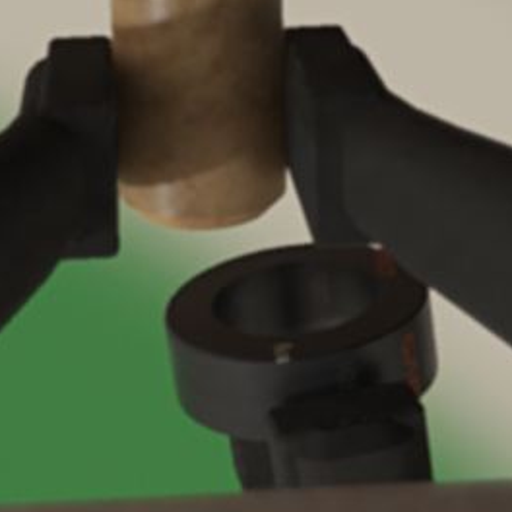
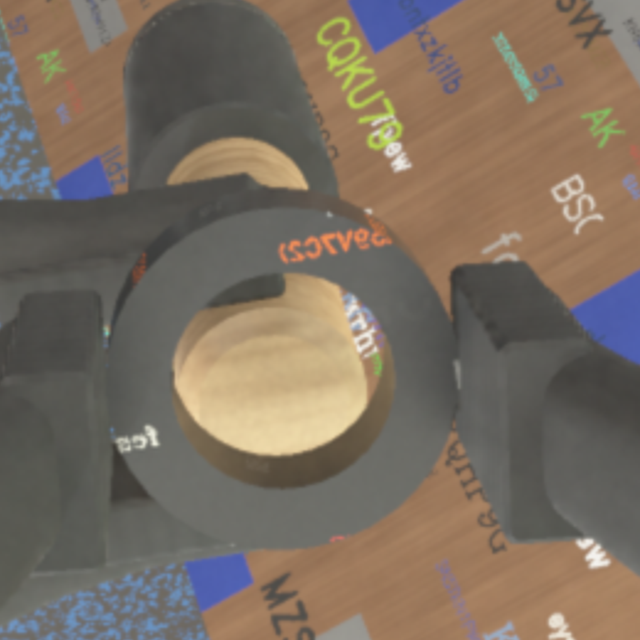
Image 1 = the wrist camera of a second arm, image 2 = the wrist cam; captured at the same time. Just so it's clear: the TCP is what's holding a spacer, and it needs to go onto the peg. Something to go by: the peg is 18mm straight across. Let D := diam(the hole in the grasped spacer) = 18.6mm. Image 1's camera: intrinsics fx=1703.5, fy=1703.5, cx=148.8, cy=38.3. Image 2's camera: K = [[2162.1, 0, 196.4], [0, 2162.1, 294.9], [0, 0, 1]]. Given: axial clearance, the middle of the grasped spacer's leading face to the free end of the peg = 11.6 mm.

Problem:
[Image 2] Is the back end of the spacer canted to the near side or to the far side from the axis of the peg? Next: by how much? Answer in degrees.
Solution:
Near side, 7 deg
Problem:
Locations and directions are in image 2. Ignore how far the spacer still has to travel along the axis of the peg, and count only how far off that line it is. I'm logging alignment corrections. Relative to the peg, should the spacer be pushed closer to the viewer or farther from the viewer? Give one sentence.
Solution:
It should be pushed farther from the viewer.
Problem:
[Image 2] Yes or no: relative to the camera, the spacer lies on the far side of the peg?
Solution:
No
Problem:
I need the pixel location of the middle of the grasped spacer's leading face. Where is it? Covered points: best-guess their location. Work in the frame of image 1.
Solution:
[294, 296]
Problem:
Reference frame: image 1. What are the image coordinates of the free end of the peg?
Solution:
[203, 205]
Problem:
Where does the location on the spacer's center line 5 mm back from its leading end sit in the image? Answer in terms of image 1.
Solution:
[300, 337]
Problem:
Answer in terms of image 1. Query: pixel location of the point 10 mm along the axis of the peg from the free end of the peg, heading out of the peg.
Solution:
[206, 291]
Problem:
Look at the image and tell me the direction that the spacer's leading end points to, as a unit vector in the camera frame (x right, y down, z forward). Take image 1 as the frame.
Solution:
[-0.15, -0.95, -0.27]
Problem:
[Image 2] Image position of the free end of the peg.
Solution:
[273, 405]
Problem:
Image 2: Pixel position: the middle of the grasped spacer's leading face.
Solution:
[276, 352]
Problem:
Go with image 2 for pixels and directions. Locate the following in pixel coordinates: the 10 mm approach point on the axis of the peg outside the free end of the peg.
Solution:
[282, 448]
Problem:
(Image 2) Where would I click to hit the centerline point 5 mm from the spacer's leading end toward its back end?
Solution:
[280, 368]
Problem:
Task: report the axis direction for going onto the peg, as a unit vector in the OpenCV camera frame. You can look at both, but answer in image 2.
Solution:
[-0.04, -0.34, 0.94]
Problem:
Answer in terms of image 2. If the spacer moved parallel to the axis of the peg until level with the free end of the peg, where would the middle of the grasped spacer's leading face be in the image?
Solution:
[267, 307]
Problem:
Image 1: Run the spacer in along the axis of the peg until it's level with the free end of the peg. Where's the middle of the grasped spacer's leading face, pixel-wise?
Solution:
[292, 197]
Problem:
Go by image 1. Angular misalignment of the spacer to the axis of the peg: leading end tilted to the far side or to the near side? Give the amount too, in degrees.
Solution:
0 deg
